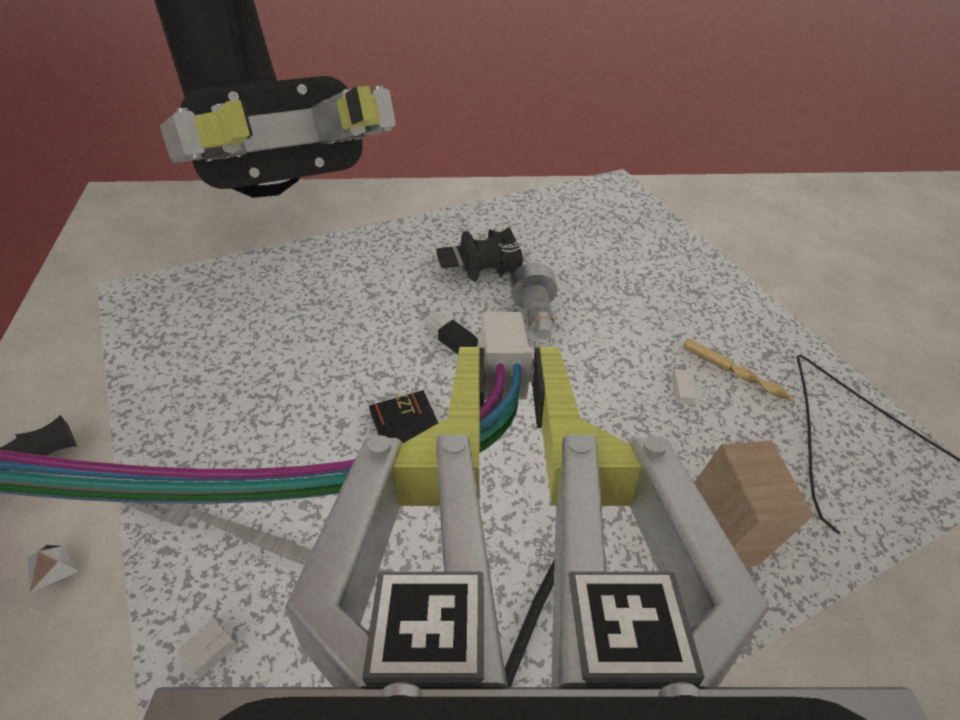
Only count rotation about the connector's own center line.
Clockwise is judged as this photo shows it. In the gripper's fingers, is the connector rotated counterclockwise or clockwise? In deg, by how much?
2.3° clockwise
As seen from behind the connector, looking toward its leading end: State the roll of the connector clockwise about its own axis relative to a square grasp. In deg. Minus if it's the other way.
2.3
